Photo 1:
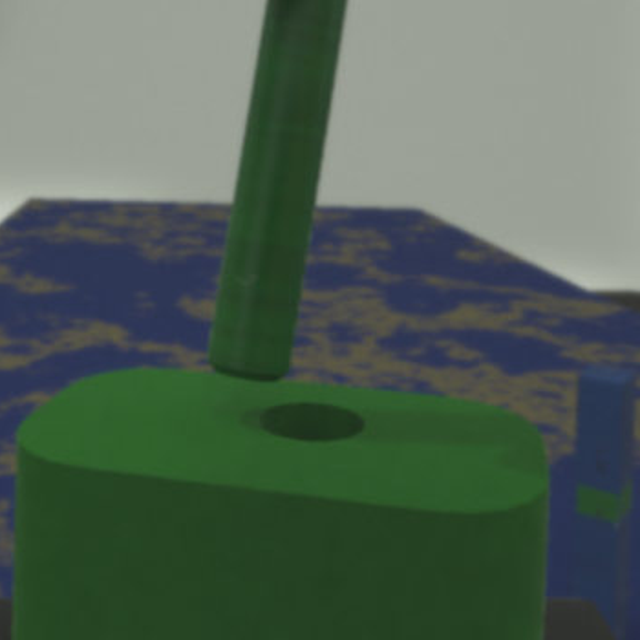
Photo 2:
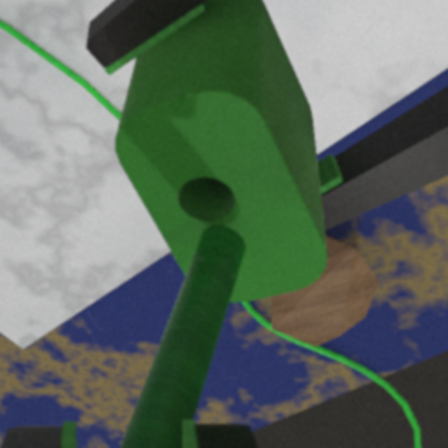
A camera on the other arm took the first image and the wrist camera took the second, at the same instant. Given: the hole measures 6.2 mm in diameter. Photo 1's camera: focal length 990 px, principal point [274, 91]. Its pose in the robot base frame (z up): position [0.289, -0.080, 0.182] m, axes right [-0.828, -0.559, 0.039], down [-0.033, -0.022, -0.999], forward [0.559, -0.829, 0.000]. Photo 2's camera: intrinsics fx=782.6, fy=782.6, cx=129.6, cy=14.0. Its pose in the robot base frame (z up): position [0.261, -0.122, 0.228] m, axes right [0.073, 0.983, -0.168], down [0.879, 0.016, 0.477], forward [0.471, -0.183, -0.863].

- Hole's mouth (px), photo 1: [311, 421]
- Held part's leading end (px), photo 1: [246, 374]
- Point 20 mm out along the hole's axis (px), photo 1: [322, 71]
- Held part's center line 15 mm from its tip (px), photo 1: [288, 117]
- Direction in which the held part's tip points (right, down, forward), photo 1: [-0.16, 0.98, -0.12]
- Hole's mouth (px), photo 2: [206, 199]
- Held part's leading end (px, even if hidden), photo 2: [224, 240]
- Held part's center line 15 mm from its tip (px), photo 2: [185, 352]
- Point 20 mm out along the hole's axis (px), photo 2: [193, 358]
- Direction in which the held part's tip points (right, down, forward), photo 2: [0.33, -0.44, 0.83]
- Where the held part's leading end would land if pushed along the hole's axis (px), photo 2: [225, 223]
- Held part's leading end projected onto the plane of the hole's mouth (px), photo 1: [245, 417]
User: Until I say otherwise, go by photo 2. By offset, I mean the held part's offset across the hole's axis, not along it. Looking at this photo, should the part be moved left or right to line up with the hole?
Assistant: It should be moved left.
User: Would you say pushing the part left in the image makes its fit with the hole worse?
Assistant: No
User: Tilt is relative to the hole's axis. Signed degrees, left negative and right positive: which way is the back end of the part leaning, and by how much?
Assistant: -11°
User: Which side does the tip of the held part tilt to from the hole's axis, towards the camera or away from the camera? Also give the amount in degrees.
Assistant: 1° away
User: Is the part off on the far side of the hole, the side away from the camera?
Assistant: Yes
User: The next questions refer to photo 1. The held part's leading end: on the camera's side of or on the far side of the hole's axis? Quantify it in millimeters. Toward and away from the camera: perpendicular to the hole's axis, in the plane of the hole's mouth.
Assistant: 0 mm
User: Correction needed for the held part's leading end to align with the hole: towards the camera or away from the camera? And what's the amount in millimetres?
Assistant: 0 mm
